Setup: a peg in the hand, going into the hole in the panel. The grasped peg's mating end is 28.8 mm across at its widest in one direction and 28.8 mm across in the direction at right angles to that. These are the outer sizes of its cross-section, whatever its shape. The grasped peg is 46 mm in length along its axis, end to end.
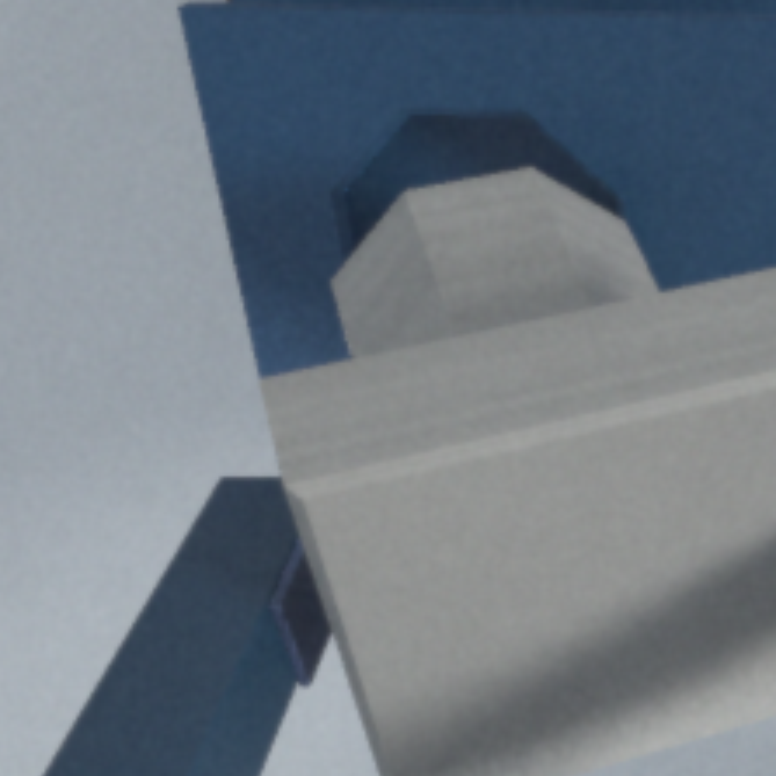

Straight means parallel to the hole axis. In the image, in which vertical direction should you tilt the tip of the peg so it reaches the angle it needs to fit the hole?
Down

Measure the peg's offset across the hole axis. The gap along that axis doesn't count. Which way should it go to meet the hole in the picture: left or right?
Left

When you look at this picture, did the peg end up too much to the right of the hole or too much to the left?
right

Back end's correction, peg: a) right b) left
b

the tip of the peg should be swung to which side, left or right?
right

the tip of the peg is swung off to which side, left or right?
left
